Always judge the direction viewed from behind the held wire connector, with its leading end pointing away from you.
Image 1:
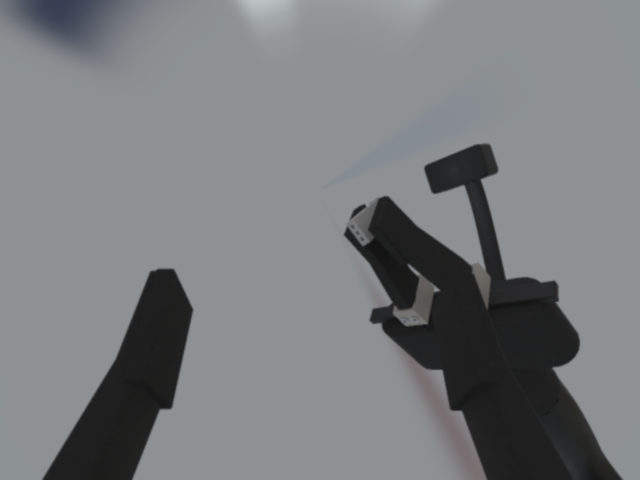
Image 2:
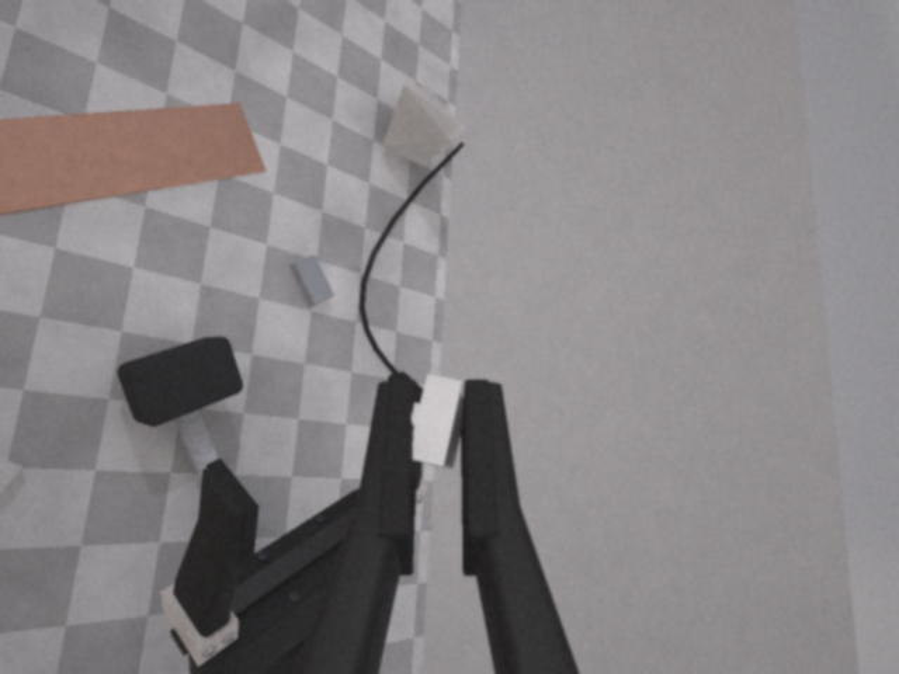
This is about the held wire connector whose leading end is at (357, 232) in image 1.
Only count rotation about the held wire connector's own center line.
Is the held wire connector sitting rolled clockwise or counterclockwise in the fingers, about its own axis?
Clockwise
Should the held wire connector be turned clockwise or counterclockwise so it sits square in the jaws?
Counterclockwise
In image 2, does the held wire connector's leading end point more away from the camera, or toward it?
Away
